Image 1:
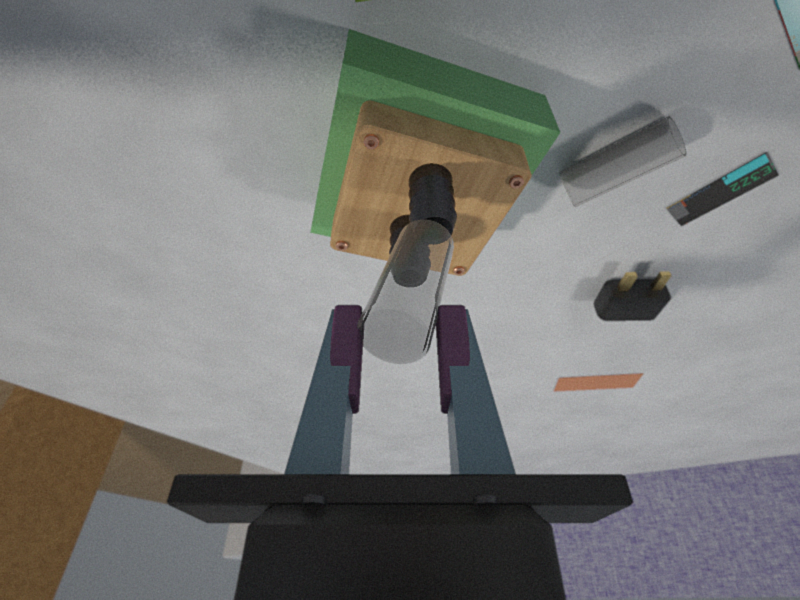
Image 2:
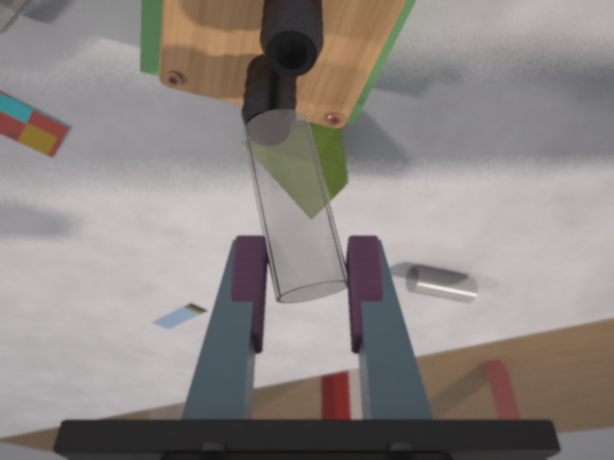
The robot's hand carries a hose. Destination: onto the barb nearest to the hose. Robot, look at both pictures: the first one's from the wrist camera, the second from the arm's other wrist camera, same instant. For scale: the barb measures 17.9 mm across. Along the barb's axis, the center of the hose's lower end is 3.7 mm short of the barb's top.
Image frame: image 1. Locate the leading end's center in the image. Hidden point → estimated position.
[425, 245]
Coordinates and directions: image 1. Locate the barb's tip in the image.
[433, 231]
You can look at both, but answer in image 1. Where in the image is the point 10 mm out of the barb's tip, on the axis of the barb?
[435, 251]
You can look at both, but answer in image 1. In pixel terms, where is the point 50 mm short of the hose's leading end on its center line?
[394, 332]
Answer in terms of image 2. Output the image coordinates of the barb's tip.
[267, 129]
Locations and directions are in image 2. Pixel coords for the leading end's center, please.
[275, 129]
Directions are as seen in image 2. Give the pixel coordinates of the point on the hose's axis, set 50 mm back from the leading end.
[312, 286]
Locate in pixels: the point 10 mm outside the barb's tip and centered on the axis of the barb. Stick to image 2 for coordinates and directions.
[266, 151]
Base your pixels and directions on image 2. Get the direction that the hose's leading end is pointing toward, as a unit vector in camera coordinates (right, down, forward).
[-0.22, -0.92, 0.33]
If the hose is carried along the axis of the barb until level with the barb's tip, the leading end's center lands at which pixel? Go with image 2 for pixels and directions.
[276, 121]
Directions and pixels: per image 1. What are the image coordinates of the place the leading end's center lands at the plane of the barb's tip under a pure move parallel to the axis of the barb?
[425, 237]
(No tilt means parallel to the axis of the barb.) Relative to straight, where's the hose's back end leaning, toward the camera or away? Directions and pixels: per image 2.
It's leaning away from the camera.
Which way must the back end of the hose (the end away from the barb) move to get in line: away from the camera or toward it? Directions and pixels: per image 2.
Toward it
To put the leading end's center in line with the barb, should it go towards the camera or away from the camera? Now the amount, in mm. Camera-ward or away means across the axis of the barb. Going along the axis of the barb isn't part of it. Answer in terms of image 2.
away, 3.6 mm
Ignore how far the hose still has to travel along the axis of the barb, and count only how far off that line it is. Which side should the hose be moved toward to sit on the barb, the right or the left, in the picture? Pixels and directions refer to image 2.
left
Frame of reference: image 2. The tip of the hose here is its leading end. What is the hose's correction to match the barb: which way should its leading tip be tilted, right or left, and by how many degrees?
Right, 14 degrees
